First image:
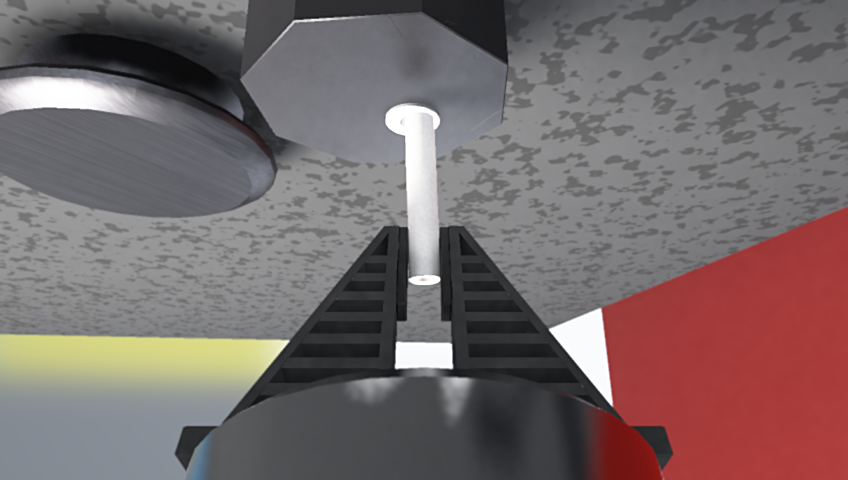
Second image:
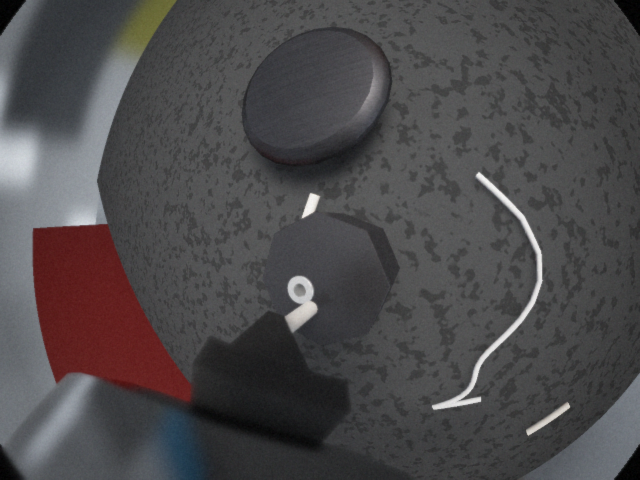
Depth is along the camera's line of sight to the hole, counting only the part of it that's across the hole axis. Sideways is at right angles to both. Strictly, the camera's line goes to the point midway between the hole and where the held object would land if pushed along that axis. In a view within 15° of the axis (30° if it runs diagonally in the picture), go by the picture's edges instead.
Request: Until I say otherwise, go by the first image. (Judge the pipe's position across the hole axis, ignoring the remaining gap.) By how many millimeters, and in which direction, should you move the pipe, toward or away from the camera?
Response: 12 mm away from the camera

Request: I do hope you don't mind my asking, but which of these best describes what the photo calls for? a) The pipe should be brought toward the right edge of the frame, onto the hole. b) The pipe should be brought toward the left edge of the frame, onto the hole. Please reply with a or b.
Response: b

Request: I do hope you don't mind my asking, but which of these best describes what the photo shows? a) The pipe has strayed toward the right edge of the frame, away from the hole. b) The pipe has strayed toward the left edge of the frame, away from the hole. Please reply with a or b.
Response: a
